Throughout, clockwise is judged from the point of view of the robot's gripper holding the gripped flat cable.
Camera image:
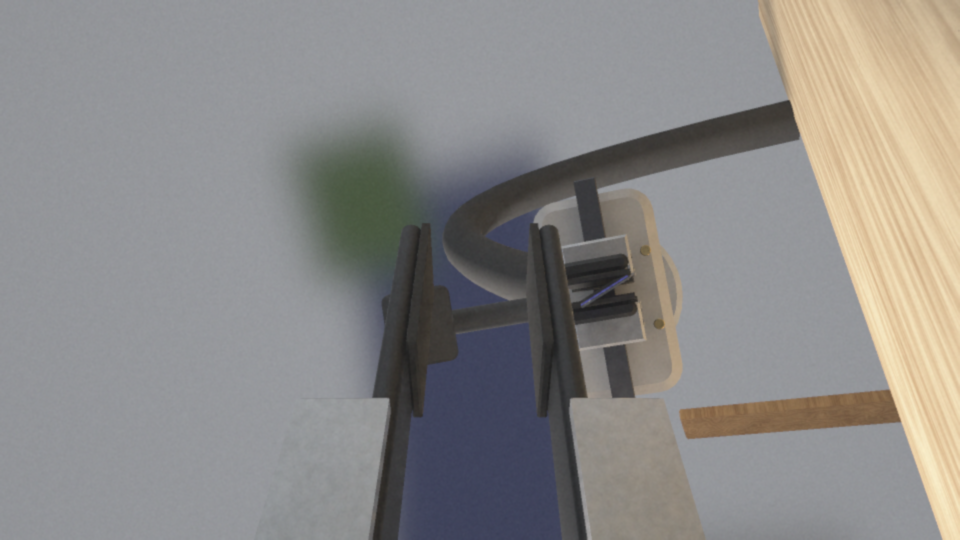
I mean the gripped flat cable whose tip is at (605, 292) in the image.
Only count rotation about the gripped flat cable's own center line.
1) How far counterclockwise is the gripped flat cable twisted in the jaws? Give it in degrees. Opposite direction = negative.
-23
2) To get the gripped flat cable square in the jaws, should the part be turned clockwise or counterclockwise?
counterclockwise
